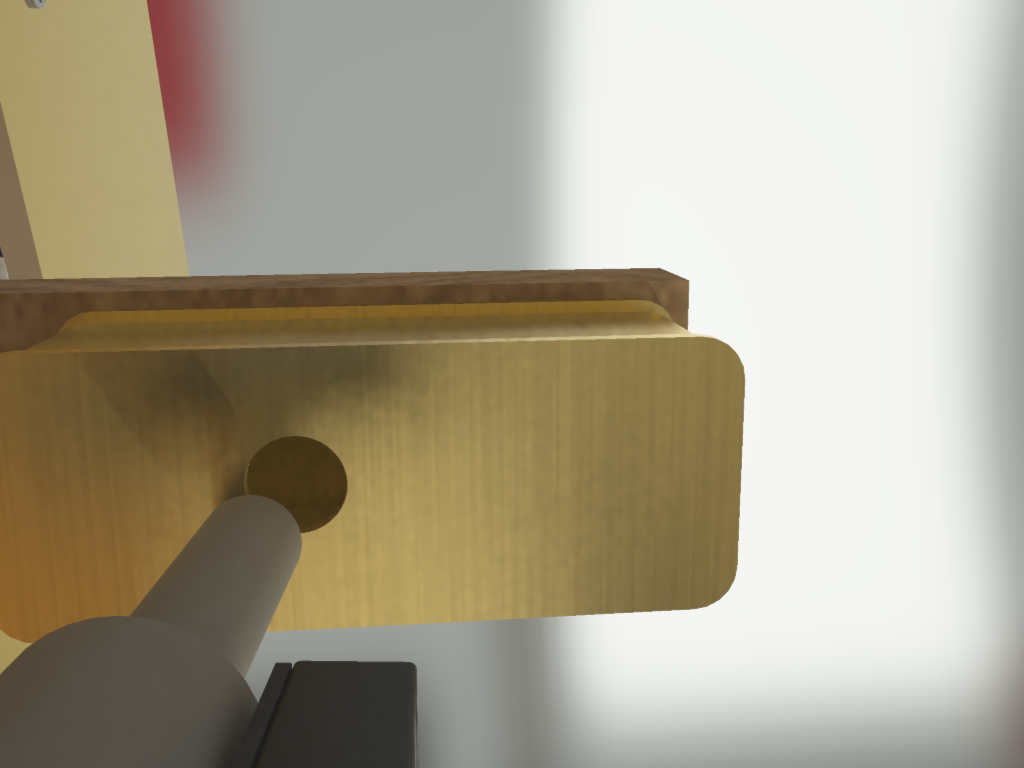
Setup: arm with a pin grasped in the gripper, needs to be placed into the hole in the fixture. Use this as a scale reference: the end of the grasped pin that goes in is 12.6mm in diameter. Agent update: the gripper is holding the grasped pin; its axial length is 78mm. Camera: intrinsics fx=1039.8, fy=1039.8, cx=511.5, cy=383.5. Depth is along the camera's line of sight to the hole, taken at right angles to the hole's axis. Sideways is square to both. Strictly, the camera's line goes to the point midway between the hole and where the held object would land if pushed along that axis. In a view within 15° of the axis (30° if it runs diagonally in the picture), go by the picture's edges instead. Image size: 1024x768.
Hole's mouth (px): [296, 485]
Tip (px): [251, 542]
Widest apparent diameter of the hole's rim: 104 px
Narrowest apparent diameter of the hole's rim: 97 px
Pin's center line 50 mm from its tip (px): [124, 750]
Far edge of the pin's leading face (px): [236, 586]
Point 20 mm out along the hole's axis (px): [279, 539]
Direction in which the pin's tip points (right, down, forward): [-0.04, -0.18, 0.98]
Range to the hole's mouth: 14.1 cm
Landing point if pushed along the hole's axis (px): [258, 524]
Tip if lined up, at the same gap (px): [291, 501]

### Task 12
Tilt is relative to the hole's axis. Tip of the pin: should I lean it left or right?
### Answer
Left.

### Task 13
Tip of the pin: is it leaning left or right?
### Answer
Right.

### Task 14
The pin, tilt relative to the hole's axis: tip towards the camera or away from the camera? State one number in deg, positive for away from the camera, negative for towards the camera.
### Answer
0

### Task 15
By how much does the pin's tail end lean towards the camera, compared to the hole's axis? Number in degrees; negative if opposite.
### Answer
0

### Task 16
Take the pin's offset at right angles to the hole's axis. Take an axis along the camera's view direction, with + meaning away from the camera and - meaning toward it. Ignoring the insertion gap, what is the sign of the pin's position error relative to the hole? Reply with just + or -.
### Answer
+

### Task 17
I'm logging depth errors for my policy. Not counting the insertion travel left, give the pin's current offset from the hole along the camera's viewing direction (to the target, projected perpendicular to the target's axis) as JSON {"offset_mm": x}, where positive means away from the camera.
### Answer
{"offset_mm": 6.8}
